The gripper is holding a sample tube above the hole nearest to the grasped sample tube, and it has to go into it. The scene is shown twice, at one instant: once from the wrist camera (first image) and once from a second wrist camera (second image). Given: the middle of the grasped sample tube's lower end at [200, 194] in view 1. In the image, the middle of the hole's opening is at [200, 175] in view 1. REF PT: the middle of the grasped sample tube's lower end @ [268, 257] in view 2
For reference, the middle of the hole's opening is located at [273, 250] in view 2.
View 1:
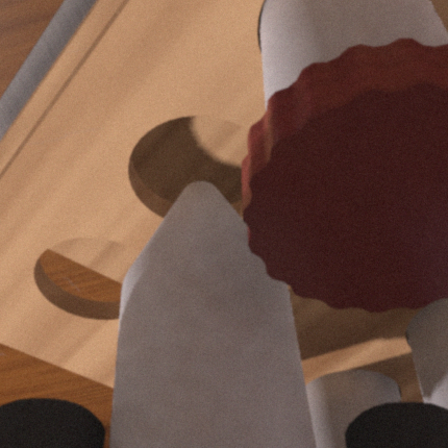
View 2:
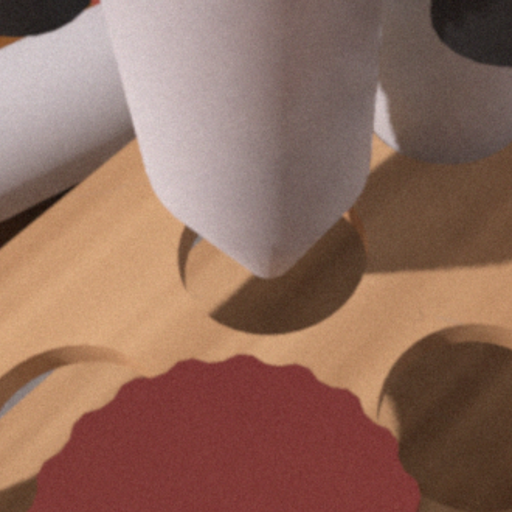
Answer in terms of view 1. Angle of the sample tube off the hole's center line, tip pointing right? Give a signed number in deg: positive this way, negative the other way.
-4

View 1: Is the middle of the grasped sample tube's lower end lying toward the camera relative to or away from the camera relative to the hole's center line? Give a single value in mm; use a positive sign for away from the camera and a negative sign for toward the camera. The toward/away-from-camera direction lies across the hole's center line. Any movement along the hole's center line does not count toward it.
1.9

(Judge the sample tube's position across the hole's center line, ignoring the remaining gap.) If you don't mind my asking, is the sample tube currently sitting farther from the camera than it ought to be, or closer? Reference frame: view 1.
farther
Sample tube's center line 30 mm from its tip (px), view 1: [210, 405]
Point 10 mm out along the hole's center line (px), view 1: [197, 229]
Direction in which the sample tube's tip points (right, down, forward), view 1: [-0.07, -0.63, 0.77]
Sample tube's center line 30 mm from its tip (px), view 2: [247, 22]
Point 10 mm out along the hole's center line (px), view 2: [260, 189]
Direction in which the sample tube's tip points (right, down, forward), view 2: [-0.08, 0.38, 0.92]
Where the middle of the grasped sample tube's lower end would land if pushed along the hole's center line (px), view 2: [270, 266]
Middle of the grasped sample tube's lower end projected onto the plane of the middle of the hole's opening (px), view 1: [200, 186]

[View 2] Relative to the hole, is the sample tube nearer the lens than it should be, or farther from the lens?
Nearer

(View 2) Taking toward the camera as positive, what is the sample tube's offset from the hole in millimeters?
1.8 mm

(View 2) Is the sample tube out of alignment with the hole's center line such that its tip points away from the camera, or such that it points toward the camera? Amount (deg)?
Away, 1°

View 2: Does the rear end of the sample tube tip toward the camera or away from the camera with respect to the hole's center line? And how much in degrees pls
Toward, 1°
